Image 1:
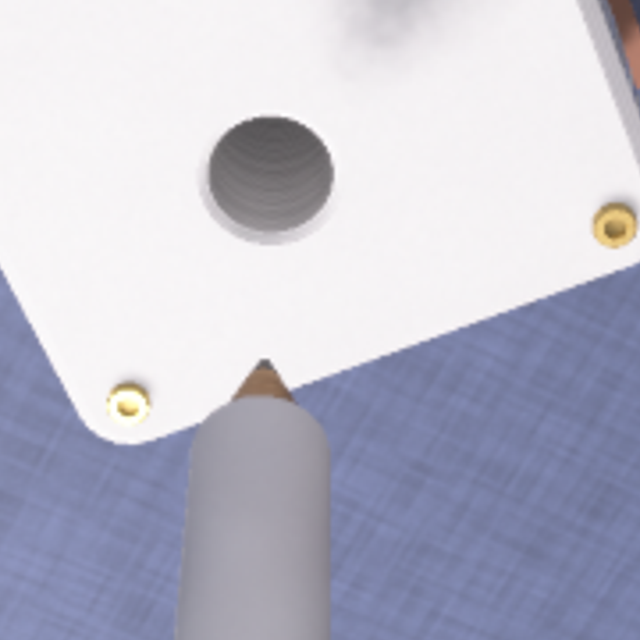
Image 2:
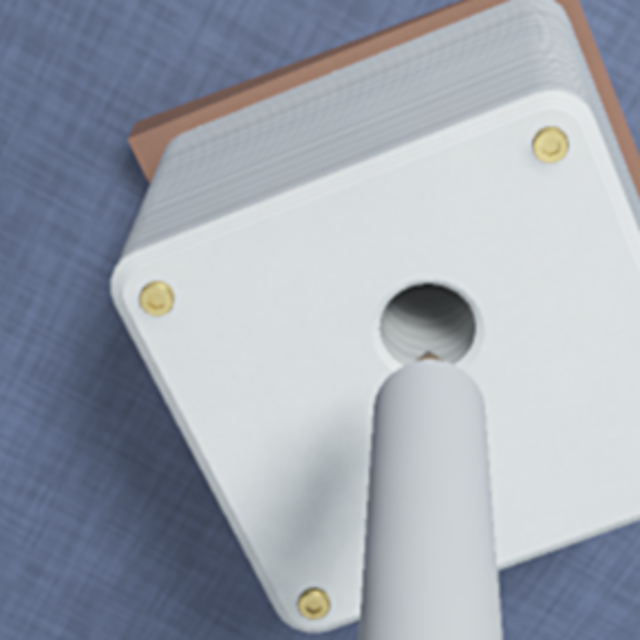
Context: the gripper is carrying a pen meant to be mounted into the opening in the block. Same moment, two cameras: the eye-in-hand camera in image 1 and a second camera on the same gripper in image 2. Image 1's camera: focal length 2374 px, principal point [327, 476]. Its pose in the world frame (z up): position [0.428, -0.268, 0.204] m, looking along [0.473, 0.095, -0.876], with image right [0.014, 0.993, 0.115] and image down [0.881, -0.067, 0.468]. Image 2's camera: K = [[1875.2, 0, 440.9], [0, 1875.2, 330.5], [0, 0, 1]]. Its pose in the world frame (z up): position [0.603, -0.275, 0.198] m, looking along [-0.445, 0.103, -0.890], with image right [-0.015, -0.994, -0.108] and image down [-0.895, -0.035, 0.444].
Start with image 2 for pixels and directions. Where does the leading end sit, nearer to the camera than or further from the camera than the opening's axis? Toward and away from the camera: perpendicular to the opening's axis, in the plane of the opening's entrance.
Nearer
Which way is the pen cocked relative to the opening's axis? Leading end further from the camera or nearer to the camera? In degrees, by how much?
Further, 2.2 deg
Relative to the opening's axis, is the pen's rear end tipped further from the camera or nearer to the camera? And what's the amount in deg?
Nearer, 2.2 deg
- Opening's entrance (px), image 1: [270, 178]
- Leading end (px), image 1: [264, 363]
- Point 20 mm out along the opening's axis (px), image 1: [266, 276]
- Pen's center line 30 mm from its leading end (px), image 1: [255, 572]
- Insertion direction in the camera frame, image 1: [0.00, -0.51, 0.86]
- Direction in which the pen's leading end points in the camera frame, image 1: [0.00, -0.54, 0.84]
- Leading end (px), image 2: [429, 355]
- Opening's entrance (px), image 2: [427, 331]
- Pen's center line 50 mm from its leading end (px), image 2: [429, 597]
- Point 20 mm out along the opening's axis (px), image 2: [427, 407]
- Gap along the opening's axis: 22 mm
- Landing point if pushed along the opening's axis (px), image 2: [429, 275]
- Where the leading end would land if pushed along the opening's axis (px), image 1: [269, 249]
